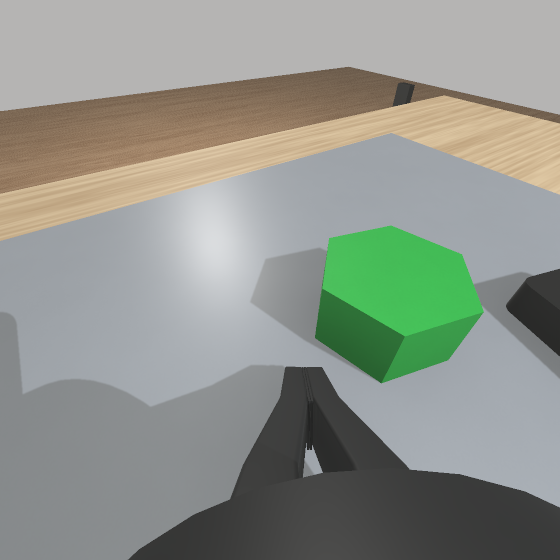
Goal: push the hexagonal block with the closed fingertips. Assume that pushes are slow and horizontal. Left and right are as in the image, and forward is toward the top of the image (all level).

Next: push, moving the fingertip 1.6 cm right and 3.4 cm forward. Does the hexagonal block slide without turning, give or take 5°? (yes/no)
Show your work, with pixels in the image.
The push goes from (303, 386) to (333, 318).
In the image, it goes mostly up.
The center of mass is at (386, 297). Projected to the push's height, it's at (382, 307).
The push's line passes left of the center of mass.
Pushing up, left of the center of mass, turns it clockwise.
Answer: no
